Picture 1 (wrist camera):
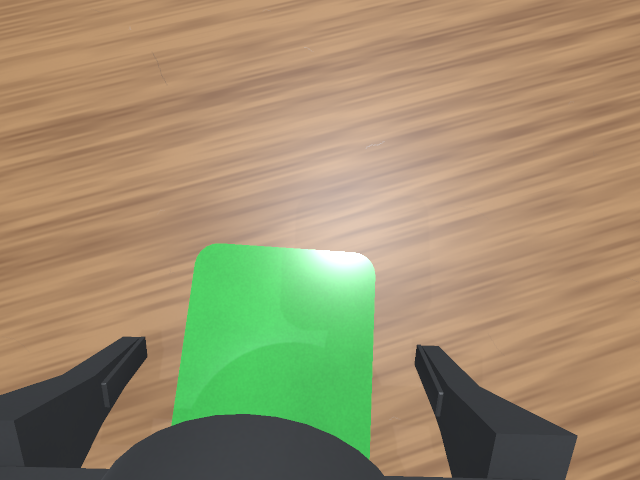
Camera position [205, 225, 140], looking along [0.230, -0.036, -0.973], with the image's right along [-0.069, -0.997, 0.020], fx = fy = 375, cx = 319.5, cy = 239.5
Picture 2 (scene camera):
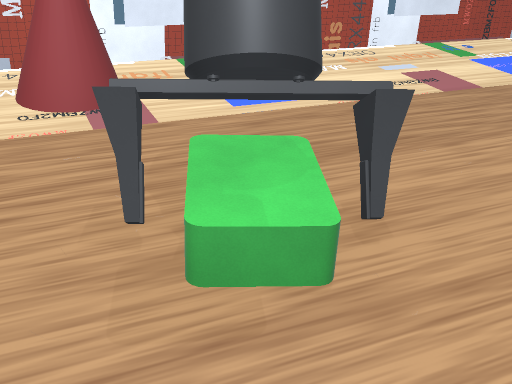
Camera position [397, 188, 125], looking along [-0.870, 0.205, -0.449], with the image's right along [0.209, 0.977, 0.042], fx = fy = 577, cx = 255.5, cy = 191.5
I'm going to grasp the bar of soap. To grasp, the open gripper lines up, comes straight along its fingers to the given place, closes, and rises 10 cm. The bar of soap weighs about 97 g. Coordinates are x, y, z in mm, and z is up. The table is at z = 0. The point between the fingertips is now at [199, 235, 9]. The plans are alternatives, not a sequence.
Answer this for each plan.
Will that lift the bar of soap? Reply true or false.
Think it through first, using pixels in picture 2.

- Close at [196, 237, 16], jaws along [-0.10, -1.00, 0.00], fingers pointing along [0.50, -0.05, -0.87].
Open fingertips: [148, 206] and [368, 202]
Their height above the table: 16 mm
Way in: clear.
The fingers overlap it by 13 mm from their tips.
Width at the pads: 55 mm
Once gripped, the pads press on it head-on.
Weight: about 97 g
Center of mass: [254, 200]
The pads can hold that.
Answer: true

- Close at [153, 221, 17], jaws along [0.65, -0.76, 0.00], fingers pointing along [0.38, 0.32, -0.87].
Open fingertips: [132, 193] and [264, 135]
Their height above the table: 17 mm
Way in: clear.
The fingers overlap it by 12 mm from their tips.
They meet a corner or a slope.
That's too steep for friction to hold.
Answer: false
